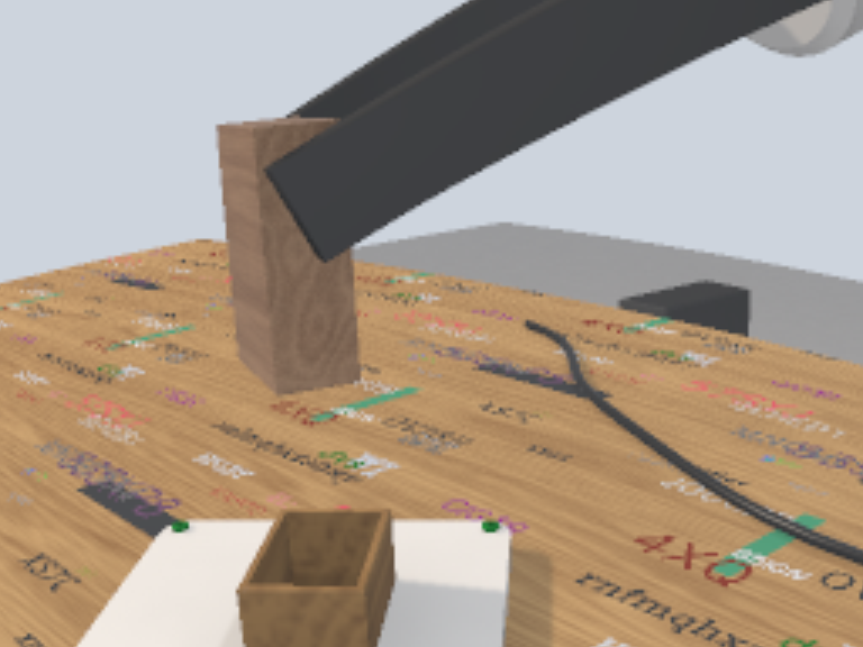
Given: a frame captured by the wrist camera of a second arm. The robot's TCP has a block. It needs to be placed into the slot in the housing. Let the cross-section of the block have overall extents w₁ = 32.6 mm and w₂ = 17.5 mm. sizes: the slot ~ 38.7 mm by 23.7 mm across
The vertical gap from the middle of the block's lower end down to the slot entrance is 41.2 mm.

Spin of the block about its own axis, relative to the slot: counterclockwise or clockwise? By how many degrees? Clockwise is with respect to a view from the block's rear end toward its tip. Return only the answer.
counterclockwise, 28.4°
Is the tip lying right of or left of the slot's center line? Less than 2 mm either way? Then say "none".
none
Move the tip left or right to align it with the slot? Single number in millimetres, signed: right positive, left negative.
1
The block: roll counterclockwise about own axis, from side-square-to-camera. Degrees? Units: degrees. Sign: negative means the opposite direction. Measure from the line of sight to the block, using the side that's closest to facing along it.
14.8
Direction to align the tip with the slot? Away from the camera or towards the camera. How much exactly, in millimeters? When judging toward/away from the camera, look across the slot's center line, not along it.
0 mm
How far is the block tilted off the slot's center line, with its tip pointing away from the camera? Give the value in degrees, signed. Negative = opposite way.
0.0
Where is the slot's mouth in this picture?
[318, 545]
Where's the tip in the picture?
[296, 370]
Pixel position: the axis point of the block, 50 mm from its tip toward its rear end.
[277, 134]
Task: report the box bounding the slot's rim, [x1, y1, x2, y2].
[246, 511, 382, 586]
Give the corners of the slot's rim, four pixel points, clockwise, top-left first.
[286, 511], [382, 511], [356, 586], [246, 585]
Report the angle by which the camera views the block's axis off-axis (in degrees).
74.5°
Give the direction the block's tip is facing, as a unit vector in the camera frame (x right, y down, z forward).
[0.05, 0.88, 0.47]
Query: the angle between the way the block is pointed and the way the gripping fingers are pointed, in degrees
63.4°
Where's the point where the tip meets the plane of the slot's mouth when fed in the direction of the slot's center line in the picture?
[312, 546]
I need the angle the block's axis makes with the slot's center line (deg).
0.0°
